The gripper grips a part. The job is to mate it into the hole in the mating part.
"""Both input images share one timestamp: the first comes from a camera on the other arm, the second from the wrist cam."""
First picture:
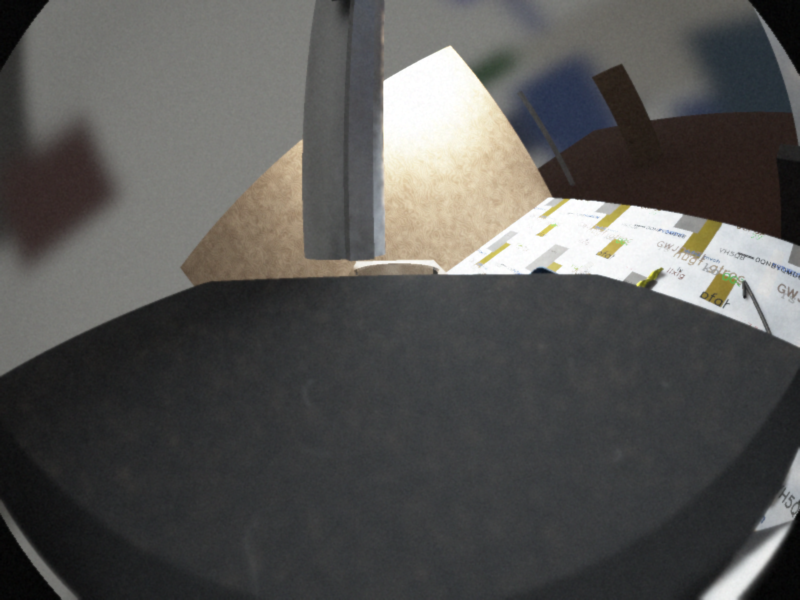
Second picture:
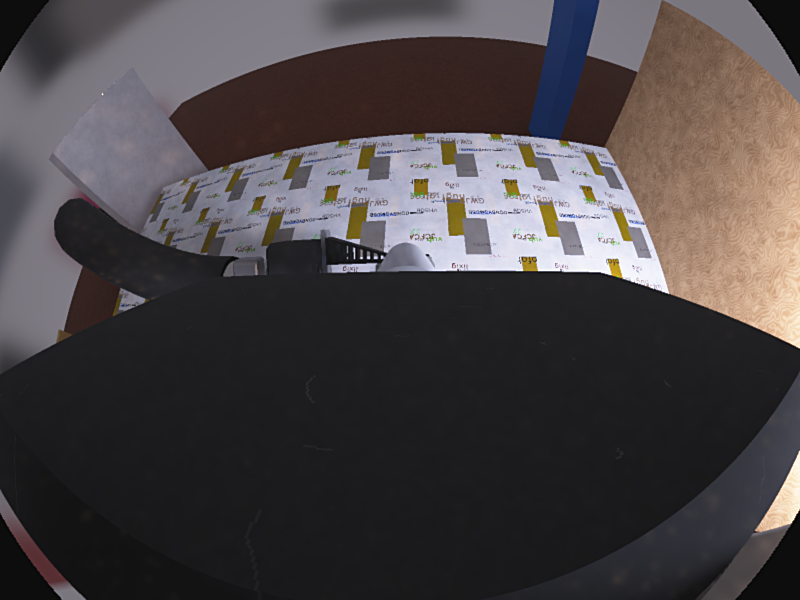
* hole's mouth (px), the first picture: (396, 270)
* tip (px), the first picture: (344, 254)
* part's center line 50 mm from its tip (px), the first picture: (343, 146)
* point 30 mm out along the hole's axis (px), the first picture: (396, 203)
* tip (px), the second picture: (405, 263)
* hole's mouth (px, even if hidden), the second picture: (405, 288)
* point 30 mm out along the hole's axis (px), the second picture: (404, 296)
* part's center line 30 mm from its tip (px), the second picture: (405, 269)
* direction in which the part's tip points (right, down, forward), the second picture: [0.02, -0.24, 0.97]
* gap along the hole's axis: 8 mm
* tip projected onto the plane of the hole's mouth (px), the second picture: (405, 262)
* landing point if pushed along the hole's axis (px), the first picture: (345, 271)
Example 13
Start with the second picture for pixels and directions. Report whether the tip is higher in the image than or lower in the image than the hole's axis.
higher
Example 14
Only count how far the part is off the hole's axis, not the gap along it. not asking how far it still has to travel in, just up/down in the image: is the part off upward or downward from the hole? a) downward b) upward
b
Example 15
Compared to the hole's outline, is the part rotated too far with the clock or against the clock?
against
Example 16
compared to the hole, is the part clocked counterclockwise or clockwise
counterclockwise
